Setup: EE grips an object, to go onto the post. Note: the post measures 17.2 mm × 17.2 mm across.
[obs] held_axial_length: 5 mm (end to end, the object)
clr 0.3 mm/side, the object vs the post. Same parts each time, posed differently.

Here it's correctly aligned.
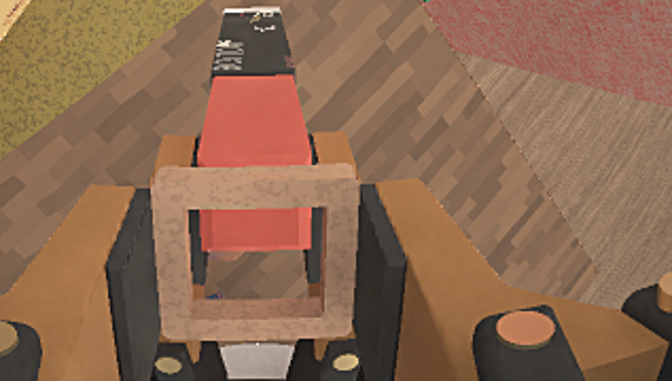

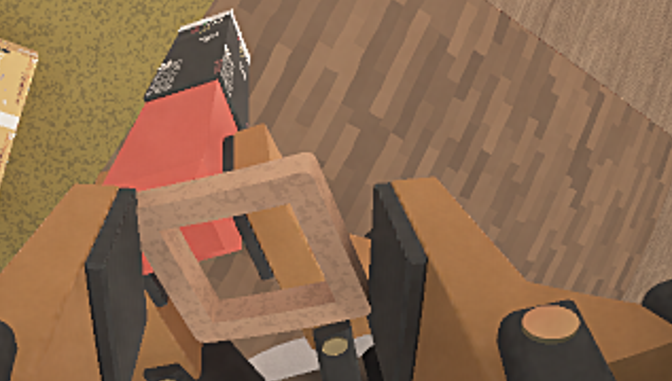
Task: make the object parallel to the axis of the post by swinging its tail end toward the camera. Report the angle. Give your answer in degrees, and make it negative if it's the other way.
10
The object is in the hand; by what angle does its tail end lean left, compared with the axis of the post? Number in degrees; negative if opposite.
8
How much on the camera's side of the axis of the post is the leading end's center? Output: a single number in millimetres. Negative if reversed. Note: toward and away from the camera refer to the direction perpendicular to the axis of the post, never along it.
5.2
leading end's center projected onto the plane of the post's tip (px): [254, 207]

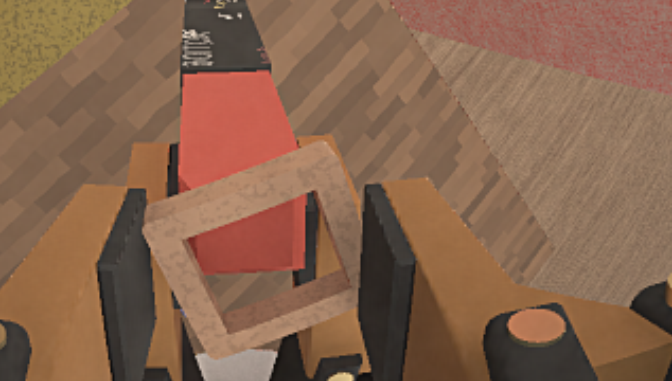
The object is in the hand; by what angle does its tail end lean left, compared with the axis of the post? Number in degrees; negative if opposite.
-6
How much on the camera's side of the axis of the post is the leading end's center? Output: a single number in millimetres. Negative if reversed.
-2.0
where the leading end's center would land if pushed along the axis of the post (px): [262, 241]

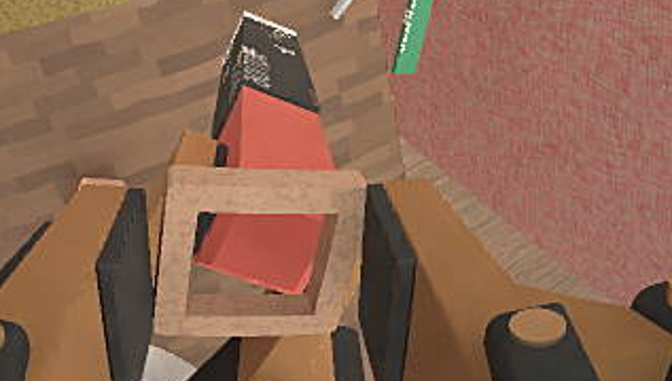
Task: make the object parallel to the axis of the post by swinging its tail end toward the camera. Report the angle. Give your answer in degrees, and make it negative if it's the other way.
6
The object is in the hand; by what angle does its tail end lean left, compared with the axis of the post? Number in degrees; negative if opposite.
-9
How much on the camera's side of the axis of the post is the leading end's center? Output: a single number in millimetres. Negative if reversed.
3.5
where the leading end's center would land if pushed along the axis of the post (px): [253, 226]

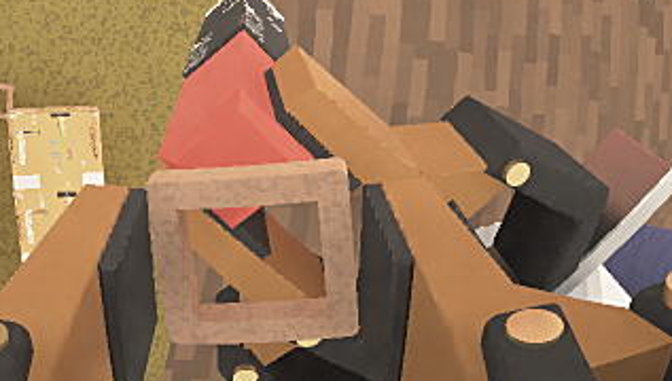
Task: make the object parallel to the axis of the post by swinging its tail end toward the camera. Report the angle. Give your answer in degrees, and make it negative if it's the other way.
-3
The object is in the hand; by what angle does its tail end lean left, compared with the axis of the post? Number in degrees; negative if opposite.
5
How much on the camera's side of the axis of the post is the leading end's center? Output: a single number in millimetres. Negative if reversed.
-6.8
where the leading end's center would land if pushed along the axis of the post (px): [256, 205]

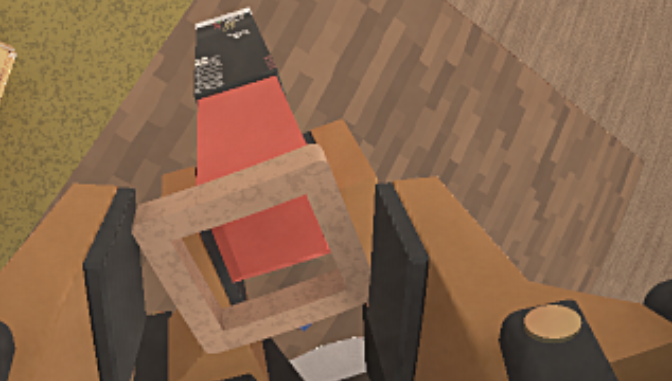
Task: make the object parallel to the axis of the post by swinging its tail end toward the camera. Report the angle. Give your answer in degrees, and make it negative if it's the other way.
6
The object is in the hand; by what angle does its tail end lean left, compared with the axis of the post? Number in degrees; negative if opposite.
0
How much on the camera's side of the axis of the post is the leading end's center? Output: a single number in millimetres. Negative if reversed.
1.1
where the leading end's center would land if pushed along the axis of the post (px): [255, 225]

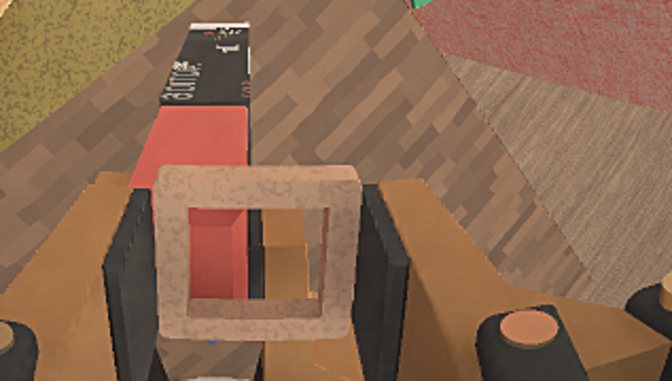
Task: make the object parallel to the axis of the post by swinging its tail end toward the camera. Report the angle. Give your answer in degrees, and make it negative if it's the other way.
0
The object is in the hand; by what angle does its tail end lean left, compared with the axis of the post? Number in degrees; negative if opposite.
0
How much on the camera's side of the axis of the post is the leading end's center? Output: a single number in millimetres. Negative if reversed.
3.9
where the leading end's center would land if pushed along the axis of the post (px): [255, 247]

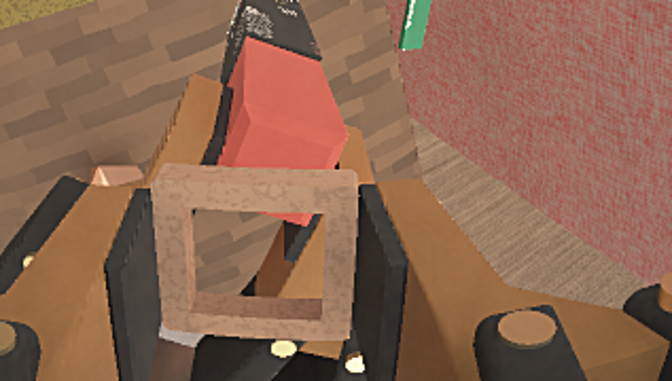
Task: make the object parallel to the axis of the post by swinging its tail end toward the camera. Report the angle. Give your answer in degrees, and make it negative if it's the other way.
2
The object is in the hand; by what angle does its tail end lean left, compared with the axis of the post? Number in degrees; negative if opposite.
7
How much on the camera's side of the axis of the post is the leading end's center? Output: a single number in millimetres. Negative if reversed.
-5.1
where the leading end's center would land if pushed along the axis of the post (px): [257, 202]
